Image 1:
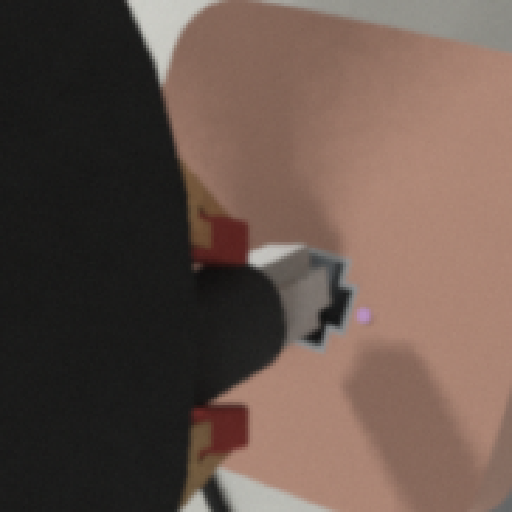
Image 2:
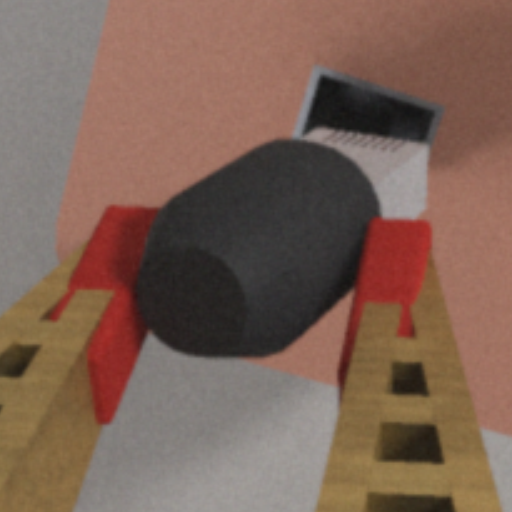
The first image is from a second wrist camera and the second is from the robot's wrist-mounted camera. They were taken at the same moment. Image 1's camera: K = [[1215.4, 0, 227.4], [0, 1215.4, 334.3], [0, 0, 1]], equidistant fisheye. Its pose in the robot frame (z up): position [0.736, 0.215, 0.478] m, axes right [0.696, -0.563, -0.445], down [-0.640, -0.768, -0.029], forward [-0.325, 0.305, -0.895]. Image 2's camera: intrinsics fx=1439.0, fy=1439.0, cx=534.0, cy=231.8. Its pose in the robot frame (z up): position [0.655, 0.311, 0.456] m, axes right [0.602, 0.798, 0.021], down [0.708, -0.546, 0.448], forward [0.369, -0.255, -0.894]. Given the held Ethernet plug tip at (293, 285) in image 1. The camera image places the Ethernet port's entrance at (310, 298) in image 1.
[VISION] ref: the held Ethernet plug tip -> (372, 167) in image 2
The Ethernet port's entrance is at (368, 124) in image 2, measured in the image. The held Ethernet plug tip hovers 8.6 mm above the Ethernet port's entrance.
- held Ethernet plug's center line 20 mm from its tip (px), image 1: (217, 326)
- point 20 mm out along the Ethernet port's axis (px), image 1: (250, 289)
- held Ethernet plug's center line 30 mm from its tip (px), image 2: (228, 274)
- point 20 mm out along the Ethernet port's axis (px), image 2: (349, 207)
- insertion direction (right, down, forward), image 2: [-0.02, -0.45, 0.89]
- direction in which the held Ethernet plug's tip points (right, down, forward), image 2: [0.28, -0.33, 0.90]
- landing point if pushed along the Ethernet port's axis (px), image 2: (379, 133)
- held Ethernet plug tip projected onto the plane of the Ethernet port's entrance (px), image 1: (317, 289)

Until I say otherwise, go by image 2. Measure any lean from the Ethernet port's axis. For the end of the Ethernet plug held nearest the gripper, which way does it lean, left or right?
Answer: left

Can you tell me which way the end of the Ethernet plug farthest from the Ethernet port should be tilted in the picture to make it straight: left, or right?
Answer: Right

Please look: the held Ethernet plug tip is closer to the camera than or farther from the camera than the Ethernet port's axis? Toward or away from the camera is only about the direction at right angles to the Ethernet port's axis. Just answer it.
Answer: farther

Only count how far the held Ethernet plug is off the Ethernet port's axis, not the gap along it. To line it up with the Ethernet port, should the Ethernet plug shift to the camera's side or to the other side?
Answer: the camera's side

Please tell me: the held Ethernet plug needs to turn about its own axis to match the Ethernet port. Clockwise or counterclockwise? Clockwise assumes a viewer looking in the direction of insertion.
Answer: clockwise

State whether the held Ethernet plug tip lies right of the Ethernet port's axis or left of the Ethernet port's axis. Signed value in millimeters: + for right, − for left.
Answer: 1.4

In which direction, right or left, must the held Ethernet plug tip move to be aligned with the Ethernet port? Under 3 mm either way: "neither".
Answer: neither

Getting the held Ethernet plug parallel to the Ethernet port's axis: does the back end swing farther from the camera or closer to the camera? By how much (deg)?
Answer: farther, 2°

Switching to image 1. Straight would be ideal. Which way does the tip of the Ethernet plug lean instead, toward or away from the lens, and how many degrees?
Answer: Toward the lens, 3°
